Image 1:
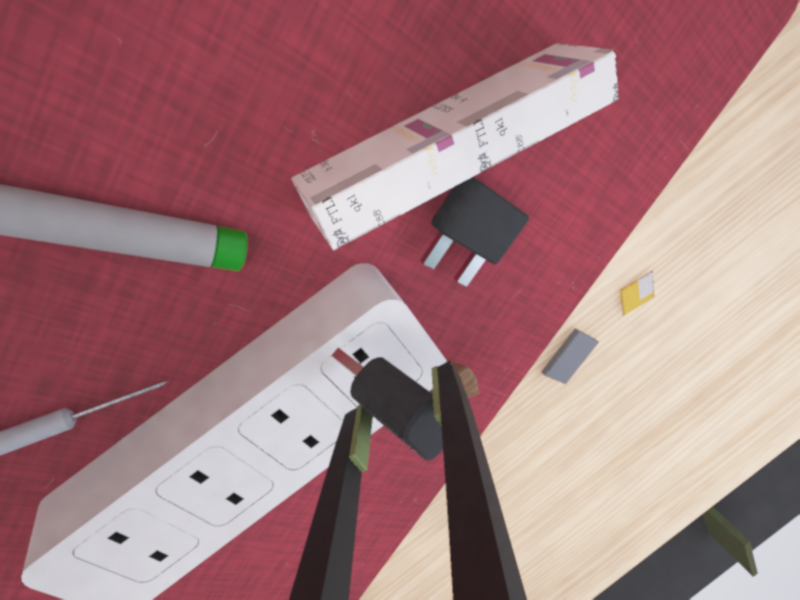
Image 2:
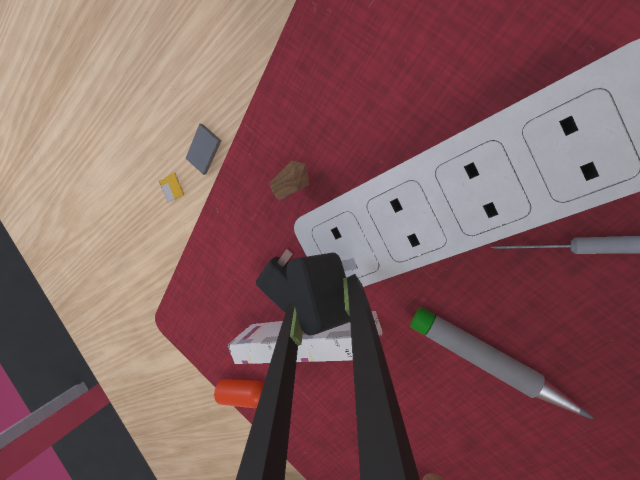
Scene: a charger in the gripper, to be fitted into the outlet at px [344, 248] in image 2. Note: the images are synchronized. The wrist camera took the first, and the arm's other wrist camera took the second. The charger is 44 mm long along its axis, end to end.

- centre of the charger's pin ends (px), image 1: (348, 365)
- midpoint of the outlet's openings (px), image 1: (374, 370)
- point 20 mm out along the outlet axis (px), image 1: (391, 400)
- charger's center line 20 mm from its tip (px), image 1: (385, 394)
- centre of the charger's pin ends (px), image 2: (359, 282)
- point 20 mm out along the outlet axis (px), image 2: (331, 259)
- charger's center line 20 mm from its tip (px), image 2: (334, 288)
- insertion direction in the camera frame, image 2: [0.42, -0.28, 0.86]
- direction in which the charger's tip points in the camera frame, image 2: [0.76, -0.08, 0.65]
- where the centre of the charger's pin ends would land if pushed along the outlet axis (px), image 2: (364, 274)
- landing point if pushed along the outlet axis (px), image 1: (340, 349)
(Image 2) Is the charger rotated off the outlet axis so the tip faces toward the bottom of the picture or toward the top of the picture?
down
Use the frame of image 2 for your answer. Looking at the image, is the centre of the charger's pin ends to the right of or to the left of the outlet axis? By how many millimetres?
14.0 mm right
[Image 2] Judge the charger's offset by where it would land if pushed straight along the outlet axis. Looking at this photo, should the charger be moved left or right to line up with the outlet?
It should be moved left.
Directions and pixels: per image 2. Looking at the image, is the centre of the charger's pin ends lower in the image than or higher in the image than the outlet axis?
lower
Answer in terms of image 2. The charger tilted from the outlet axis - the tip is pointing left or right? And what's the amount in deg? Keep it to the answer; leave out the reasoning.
25° right
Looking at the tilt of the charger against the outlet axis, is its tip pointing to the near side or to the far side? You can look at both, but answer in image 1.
near side
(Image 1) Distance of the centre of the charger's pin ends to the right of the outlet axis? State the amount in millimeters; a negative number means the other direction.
-8.2
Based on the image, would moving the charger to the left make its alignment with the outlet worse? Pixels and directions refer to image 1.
Yes
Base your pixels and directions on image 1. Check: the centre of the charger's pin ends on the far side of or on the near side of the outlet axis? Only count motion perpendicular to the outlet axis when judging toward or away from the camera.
near side
